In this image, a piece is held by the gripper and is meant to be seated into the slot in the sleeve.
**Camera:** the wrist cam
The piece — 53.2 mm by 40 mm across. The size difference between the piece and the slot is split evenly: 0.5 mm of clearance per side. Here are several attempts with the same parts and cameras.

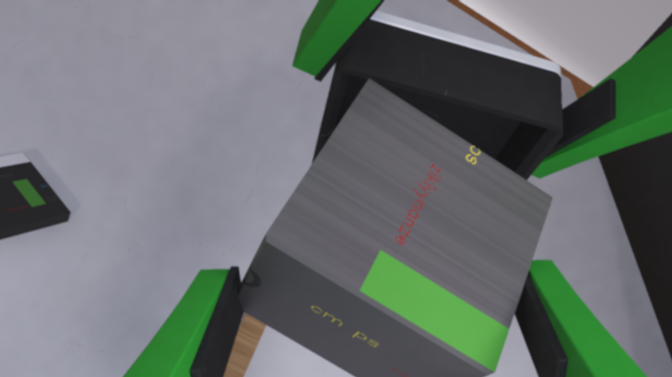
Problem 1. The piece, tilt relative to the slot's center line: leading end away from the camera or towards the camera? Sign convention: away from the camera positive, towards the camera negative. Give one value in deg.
5
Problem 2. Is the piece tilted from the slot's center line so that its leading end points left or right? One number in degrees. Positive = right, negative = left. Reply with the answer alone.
16
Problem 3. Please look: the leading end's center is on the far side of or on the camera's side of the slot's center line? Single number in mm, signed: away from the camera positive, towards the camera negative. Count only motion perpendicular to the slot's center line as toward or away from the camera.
-5
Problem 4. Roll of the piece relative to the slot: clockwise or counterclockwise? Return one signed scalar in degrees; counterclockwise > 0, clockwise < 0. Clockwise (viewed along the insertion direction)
-8
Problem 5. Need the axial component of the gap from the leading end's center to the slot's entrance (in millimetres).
12

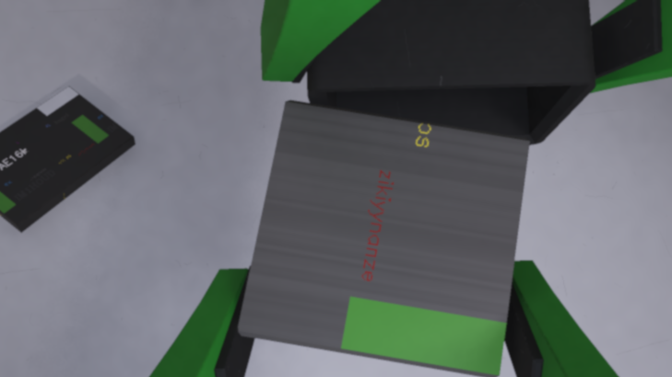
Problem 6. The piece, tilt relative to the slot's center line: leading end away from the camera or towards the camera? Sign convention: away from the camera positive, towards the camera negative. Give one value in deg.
4
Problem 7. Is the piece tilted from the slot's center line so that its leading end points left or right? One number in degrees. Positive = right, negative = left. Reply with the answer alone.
11
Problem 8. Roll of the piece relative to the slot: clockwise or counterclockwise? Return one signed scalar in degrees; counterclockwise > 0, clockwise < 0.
0
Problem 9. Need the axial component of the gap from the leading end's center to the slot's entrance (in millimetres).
6

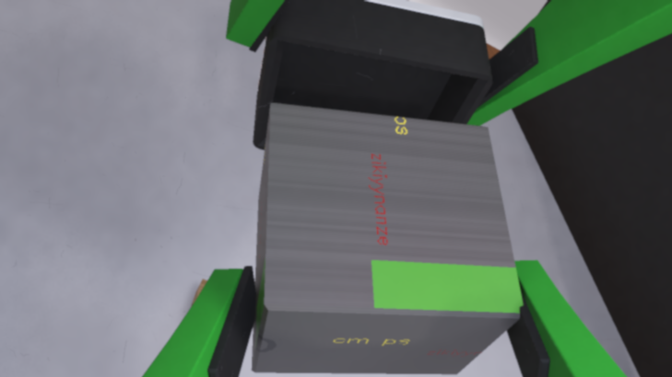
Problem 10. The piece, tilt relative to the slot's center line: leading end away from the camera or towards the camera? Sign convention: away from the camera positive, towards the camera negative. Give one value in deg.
1
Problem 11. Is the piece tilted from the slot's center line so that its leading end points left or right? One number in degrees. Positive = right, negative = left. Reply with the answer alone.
-2
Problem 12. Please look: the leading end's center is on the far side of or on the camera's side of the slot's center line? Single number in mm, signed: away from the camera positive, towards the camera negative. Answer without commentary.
-8
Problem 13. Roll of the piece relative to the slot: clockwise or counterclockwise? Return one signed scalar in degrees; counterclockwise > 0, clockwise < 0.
2
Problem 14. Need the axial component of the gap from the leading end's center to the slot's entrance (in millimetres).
23

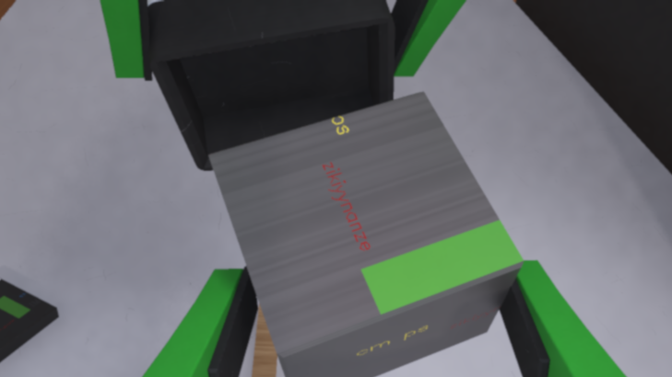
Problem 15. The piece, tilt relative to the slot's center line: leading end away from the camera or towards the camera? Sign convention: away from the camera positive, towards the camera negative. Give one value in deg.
-1
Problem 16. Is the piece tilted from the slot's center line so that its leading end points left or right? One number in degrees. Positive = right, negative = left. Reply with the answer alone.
-9
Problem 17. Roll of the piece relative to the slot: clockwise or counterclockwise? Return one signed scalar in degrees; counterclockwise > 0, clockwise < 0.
-2
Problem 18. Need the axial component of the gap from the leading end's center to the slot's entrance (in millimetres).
25

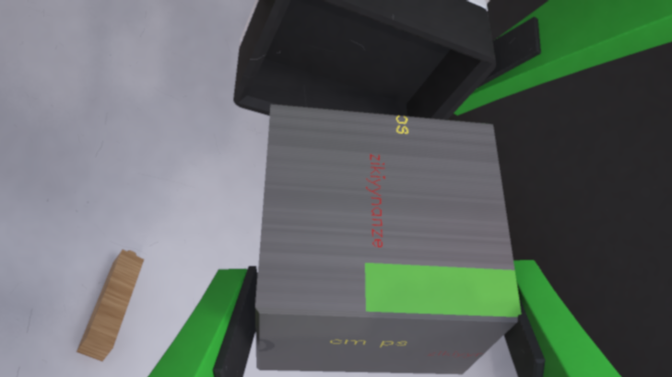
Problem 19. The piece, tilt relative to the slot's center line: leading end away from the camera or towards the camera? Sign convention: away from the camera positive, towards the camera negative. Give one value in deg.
0
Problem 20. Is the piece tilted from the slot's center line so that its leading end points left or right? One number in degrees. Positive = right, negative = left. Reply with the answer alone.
0
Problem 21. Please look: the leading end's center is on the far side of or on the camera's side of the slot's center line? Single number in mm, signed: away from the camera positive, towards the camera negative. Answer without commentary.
1
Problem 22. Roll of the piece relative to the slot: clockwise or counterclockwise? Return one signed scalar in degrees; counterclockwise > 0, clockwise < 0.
17
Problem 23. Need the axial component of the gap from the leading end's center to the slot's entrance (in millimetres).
26

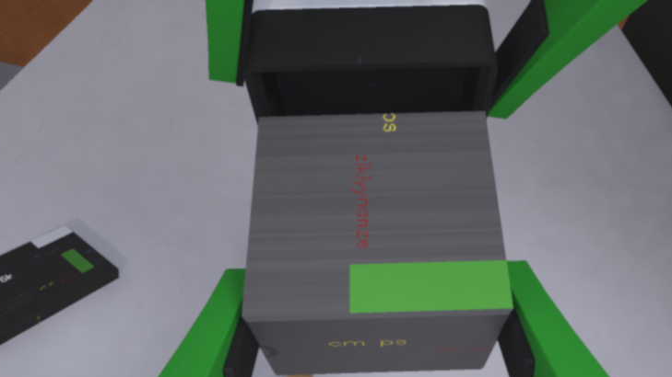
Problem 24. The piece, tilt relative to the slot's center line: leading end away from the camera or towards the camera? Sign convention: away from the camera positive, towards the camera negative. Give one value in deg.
0
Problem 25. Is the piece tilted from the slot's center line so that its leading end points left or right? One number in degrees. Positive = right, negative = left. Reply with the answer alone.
0
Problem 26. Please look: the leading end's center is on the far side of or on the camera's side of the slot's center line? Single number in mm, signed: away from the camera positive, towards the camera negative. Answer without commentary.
0
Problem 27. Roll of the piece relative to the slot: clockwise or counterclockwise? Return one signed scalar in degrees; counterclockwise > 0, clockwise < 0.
0
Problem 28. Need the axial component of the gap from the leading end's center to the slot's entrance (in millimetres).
11

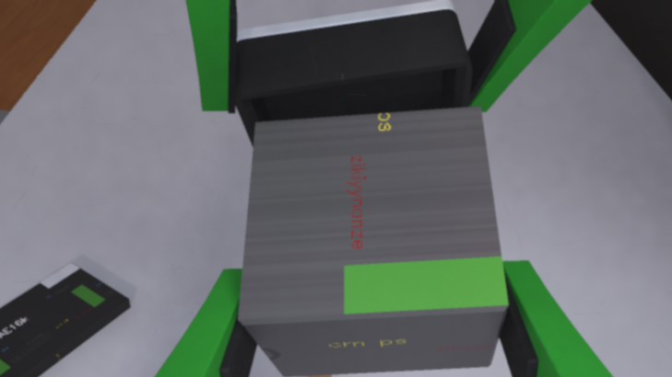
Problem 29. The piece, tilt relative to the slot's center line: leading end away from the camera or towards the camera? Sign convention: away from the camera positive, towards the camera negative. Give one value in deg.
1
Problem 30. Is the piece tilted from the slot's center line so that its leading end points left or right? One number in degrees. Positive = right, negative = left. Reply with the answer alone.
6
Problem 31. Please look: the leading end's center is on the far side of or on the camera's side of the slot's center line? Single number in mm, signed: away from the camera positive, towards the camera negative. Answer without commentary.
-8
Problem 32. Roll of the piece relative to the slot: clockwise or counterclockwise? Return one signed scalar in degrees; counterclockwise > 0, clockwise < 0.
1
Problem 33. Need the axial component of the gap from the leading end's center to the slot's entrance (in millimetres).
15

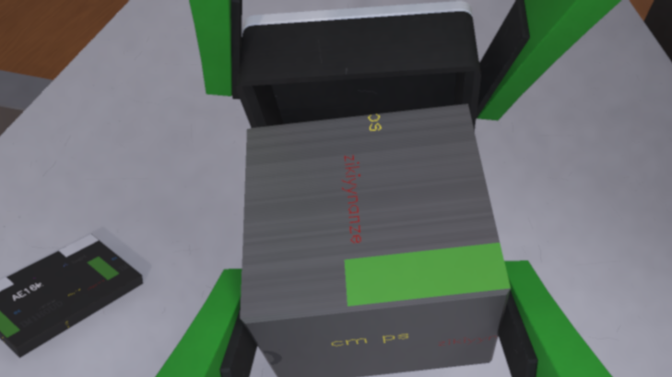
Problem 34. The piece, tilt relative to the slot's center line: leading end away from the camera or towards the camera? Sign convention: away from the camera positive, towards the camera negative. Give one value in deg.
4
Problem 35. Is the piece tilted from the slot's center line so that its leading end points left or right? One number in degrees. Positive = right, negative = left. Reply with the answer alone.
-4
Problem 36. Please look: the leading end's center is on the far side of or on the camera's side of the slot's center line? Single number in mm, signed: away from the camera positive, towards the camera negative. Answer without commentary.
-3
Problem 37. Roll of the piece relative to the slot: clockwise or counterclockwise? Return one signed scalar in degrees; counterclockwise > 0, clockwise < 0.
0
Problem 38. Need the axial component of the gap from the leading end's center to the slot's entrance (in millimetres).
13
